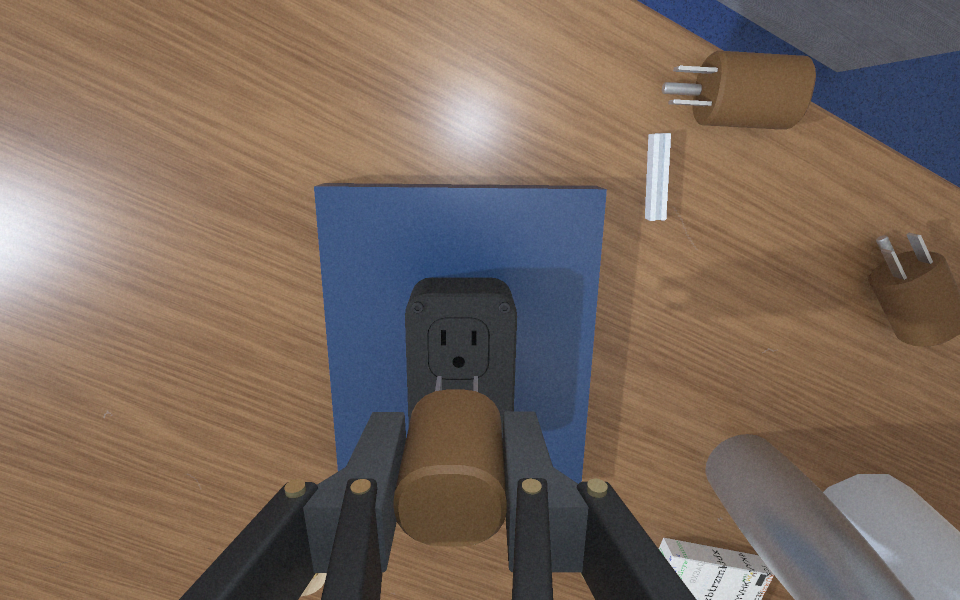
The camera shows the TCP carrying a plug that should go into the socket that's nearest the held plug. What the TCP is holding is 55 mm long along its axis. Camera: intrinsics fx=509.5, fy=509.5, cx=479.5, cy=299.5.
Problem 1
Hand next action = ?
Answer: Swing the plug's back end 3.5° toward the camera, pivoting on its tip. Shift the plug 3 mm toward the camera. Then guide it straight in.

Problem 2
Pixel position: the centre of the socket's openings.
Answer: (458, 349)

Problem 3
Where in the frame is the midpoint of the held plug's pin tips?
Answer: (458, 395)

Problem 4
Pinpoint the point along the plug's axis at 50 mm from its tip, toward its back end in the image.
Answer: (450, 497)

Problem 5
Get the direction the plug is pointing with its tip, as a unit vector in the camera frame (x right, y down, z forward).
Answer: [0.00, -0.36, 0.93]

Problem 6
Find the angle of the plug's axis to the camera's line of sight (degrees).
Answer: 31.8°

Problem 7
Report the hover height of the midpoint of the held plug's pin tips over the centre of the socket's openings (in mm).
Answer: 36 mm

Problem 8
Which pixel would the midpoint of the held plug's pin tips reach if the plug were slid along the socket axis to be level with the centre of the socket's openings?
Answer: (459, 354)

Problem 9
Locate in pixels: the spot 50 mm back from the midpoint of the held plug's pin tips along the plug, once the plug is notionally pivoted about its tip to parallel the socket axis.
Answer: (456, 488)

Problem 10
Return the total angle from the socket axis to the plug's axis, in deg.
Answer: 3.8°

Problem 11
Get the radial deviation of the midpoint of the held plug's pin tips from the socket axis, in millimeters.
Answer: 3 mm
